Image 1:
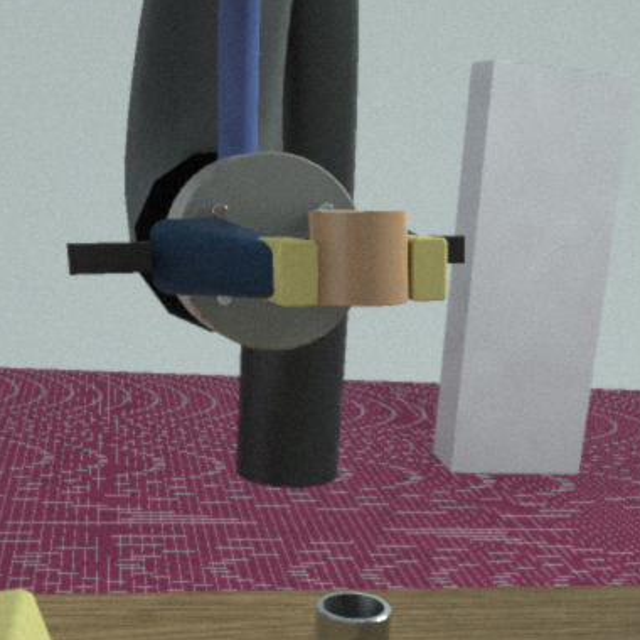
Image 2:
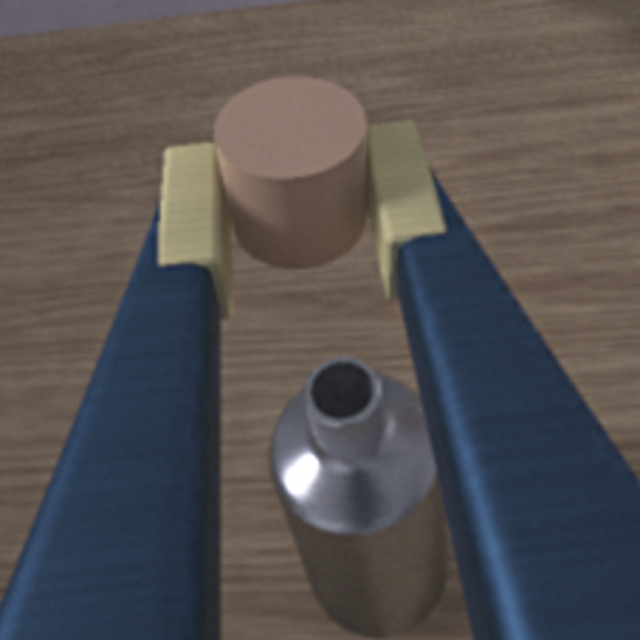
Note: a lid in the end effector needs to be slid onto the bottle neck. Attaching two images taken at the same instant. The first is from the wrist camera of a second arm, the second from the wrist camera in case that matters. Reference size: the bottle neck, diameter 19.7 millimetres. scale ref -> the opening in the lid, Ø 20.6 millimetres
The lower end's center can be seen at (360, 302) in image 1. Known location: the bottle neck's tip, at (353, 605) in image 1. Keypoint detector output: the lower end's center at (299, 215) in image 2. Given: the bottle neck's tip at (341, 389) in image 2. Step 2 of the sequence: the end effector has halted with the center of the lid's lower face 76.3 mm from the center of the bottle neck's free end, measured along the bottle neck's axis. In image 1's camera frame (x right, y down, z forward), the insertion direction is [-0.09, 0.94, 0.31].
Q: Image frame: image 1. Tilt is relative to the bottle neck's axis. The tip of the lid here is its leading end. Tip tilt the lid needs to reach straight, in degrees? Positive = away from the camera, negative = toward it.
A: +3°

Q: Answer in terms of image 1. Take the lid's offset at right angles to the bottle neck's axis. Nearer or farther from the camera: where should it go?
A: nearer

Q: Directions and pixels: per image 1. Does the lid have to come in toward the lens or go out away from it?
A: in

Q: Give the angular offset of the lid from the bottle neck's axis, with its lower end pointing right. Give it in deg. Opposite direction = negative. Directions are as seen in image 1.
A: 5

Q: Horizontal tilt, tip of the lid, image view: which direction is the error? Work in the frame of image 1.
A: Right

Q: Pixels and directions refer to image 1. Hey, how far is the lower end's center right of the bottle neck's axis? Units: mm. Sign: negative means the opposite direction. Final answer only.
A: -4

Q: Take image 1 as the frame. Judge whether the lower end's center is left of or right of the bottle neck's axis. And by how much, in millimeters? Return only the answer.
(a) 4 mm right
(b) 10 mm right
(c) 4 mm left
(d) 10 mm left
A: c
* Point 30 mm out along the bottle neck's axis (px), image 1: (362, 496)
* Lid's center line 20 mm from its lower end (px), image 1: (358, 219)
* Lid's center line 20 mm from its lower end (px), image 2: (290, 132)
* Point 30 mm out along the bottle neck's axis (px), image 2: (326, 315)
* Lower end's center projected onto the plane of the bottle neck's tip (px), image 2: (348, 440)
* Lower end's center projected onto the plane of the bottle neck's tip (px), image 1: (338, 585)
